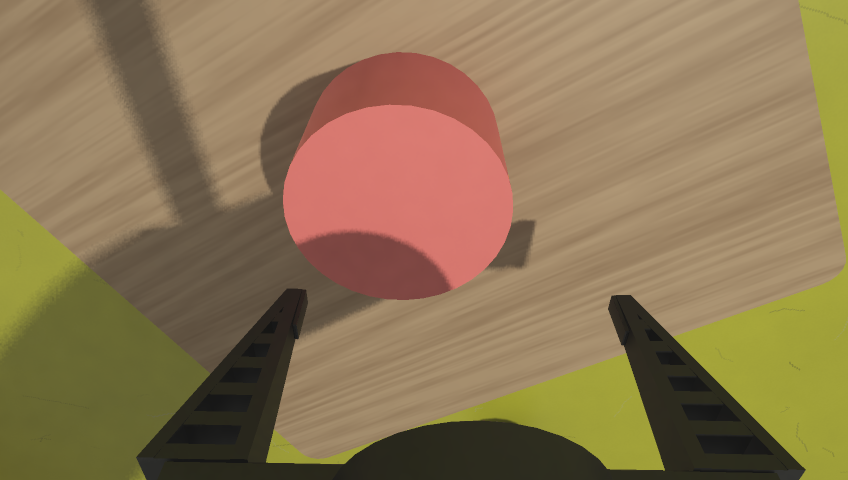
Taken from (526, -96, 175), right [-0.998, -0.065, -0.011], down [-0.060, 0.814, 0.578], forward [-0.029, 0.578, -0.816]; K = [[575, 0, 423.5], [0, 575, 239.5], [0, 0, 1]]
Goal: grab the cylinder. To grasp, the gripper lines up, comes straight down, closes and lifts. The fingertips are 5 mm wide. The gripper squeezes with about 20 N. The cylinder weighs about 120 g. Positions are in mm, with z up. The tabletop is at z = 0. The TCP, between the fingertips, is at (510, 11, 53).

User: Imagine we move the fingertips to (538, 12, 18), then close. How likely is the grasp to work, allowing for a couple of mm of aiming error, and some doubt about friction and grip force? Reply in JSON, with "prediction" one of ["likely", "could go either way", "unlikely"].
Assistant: {"prediction": "could go either way"}
